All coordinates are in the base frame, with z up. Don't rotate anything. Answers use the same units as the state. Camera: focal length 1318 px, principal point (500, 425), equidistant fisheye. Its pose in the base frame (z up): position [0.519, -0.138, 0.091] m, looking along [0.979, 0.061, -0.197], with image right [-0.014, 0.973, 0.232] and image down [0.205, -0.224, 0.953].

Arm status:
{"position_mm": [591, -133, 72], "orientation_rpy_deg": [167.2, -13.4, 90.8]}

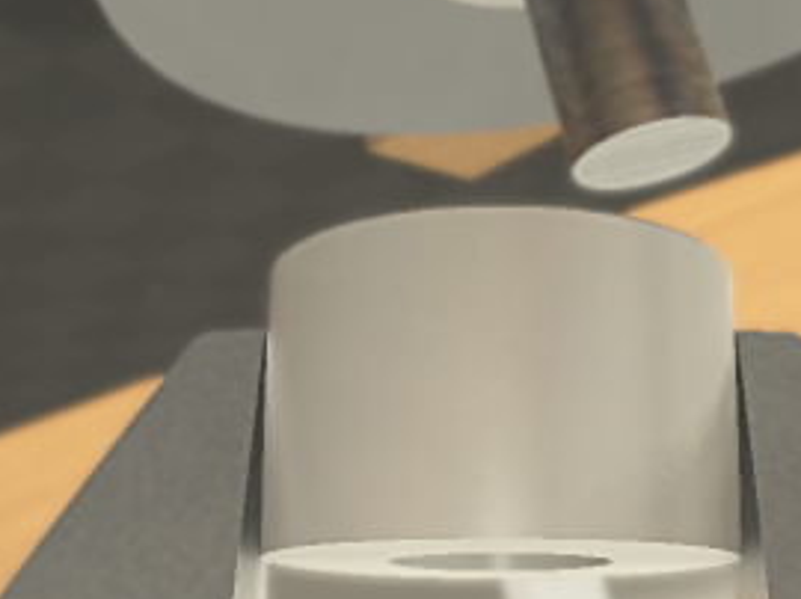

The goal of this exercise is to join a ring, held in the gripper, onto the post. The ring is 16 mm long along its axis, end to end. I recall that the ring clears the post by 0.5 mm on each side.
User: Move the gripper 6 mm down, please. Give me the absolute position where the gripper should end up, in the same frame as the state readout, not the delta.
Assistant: [591, -133, 66]
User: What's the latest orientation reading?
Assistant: [167.2, -13.4, 90.8]
